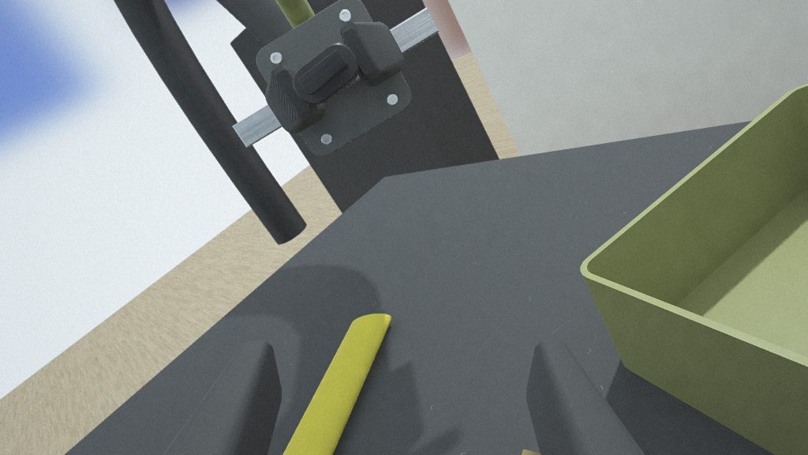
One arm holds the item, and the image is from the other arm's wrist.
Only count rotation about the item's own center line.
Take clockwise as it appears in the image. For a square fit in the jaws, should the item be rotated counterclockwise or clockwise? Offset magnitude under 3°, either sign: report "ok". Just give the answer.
clockwise
